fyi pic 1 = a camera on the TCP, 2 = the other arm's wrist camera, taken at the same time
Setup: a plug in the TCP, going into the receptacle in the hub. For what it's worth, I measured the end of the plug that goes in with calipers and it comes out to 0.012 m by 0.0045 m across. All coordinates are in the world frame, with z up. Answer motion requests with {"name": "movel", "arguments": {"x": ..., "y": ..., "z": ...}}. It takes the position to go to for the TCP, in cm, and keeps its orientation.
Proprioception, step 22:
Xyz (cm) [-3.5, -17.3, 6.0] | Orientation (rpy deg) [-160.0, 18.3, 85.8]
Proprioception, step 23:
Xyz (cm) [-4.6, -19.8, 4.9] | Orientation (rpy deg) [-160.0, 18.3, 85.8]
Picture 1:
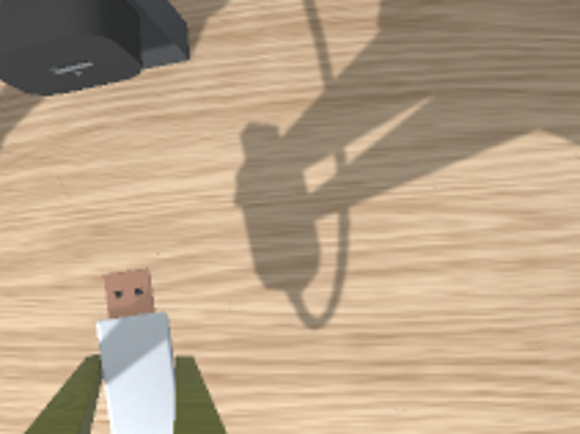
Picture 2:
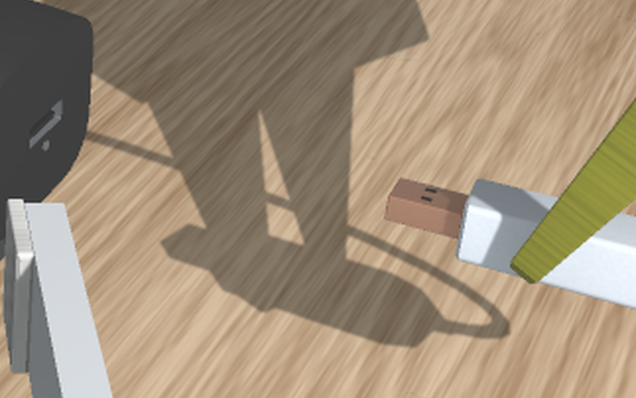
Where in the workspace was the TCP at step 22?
[-3.5, -17.3, 6.0]
